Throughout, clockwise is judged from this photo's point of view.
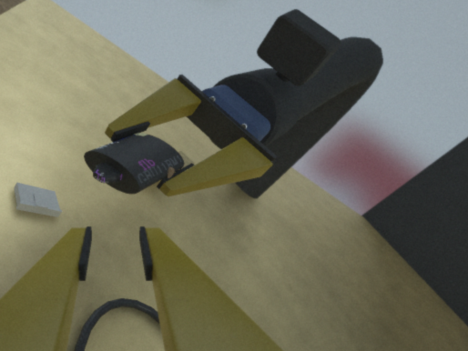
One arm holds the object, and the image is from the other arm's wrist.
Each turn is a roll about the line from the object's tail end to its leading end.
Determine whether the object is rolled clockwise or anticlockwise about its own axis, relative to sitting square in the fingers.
Anticlockwise

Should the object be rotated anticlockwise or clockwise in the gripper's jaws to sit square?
Clockwise
